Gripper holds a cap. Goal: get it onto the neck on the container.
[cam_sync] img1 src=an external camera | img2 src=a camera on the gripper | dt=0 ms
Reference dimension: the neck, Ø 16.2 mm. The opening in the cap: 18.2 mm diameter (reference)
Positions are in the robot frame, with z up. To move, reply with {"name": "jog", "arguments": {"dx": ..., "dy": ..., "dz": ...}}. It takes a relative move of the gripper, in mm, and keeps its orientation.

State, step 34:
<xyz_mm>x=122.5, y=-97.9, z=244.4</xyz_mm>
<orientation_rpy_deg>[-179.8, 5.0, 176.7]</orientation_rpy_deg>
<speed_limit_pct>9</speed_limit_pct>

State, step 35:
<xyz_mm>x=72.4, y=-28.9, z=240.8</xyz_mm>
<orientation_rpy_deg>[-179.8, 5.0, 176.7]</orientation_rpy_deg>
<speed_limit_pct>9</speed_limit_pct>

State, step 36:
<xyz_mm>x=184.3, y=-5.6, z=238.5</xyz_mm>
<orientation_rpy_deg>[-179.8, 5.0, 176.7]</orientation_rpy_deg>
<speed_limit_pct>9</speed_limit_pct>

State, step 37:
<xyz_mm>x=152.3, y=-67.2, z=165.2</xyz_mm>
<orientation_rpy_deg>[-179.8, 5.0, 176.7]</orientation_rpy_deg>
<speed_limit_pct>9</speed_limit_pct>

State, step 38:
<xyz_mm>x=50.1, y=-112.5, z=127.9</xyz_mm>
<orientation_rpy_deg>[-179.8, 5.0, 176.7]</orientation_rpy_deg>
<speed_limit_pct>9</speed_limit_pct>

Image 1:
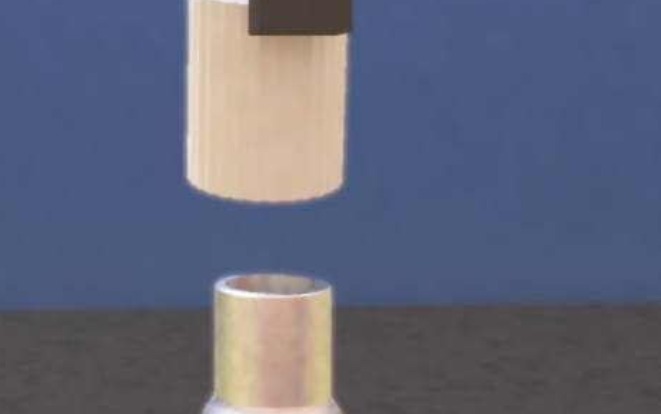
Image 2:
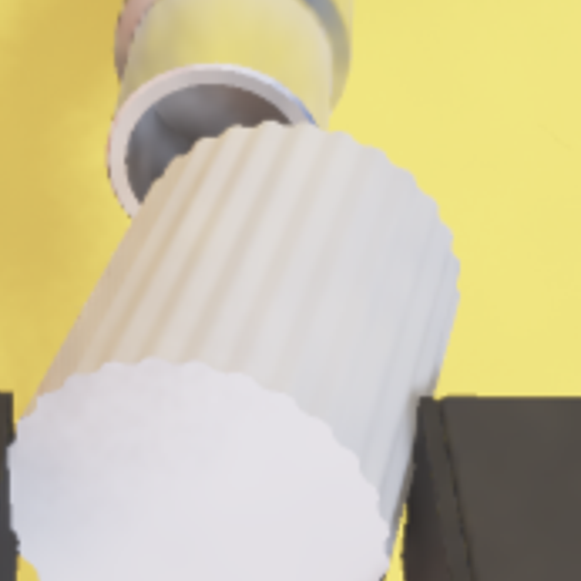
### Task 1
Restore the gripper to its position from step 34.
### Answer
{"name": "jog", "arguments": {"dx": 72.4, "dy": 14.6, "dz": 116.5}}
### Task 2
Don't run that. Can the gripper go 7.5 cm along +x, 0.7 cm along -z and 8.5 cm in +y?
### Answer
{"name": "jog", "arguments": {"dx": 75.0, "dy": 85.0, "dz": -7.0}}
